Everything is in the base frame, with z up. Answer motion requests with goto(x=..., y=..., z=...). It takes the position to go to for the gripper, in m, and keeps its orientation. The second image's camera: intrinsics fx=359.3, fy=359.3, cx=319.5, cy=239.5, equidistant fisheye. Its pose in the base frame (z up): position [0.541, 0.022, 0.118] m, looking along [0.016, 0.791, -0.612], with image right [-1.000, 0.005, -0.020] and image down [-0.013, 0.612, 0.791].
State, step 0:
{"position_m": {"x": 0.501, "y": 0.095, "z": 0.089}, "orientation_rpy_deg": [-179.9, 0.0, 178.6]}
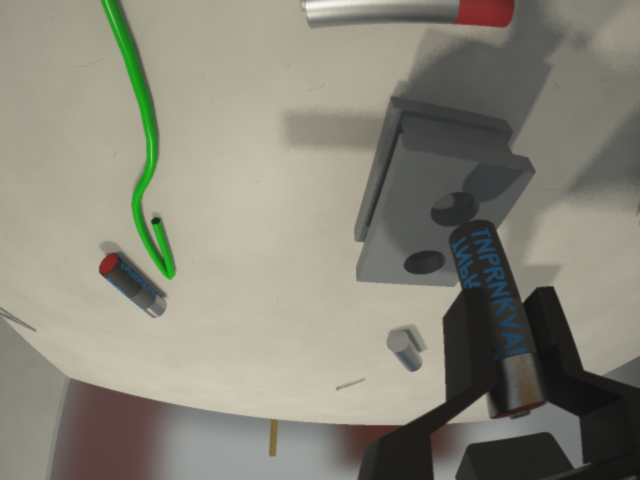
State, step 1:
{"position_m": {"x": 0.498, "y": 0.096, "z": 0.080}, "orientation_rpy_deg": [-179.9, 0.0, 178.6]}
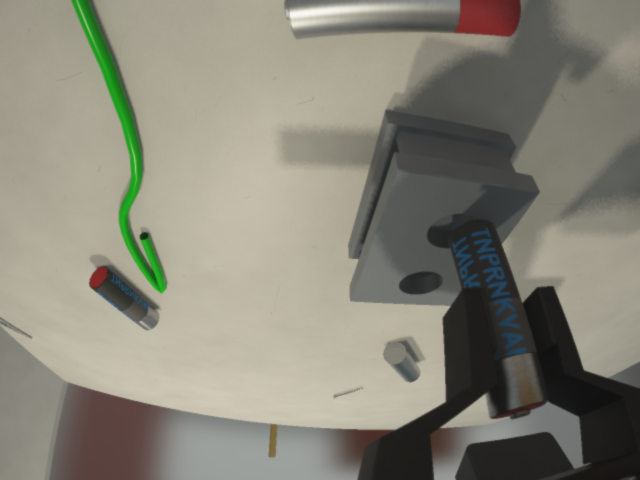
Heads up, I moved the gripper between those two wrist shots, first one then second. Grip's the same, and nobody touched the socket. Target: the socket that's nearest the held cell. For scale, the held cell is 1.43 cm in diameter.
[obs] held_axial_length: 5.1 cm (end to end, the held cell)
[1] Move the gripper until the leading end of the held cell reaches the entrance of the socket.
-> goto(x=0.503, y=0.097, z=0.078)
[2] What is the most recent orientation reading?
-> [-179.9, 0.0, 178.6]
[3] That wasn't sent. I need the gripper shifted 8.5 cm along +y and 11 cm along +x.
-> goto(x=0.608, y=0.181, z=0.080)
